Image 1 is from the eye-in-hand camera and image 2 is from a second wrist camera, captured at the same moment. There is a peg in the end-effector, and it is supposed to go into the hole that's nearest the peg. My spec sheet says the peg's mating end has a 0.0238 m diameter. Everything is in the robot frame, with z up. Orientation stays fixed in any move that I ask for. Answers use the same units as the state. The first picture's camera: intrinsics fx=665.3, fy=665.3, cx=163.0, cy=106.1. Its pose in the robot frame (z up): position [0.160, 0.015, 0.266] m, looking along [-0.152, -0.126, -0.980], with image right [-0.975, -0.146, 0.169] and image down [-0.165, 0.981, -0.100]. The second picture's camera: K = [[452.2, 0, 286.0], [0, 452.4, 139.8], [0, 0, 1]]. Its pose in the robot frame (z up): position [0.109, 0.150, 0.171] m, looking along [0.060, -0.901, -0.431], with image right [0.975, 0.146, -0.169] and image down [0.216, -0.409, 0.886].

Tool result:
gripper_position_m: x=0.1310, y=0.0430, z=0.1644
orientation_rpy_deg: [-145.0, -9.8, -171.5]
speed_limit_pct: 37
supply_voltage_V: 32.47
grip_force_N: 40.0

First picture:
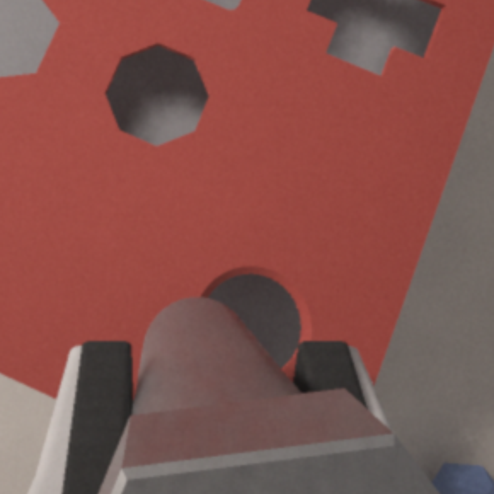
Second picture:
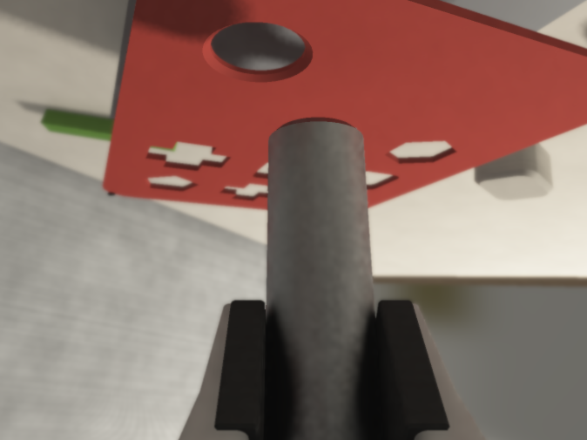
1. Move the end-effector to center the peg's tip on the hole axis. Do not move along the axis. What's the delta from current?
x=-0.0146, y=-0.0040, z=0.0025

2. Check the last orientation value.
[-145.0, -9.8, -171.5]

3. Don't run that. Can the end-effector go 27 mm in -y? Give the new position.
x=0.1310, y=0.0160, z=0.1644
